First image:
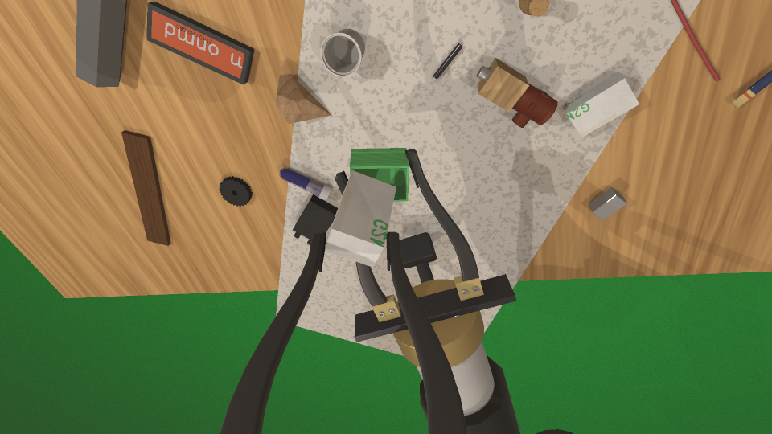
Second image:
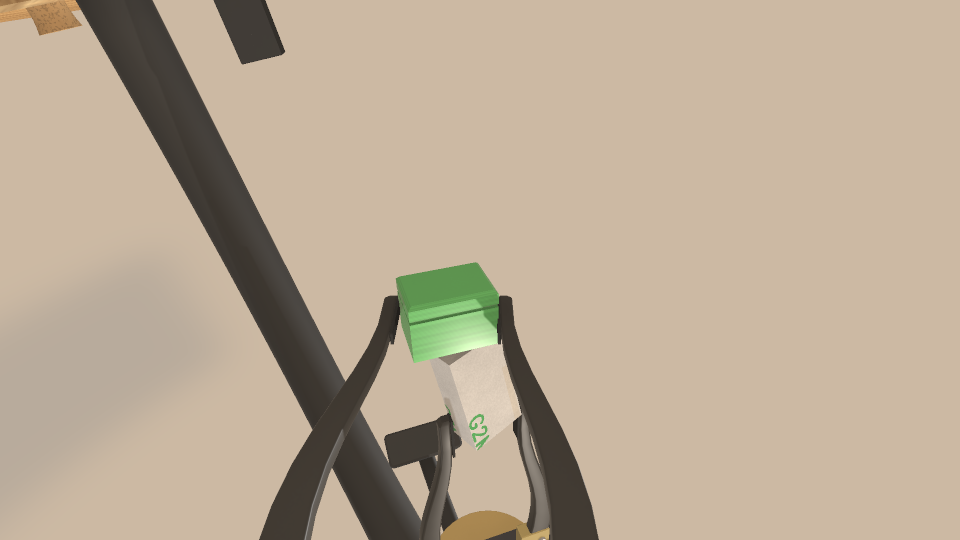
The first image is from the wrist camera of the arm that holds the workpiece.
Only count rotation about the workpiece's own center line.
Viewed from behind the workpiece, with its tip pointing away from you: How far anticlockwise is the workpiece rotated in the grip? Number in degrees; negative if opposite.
-20

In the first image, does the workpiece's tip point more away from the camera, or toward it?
away
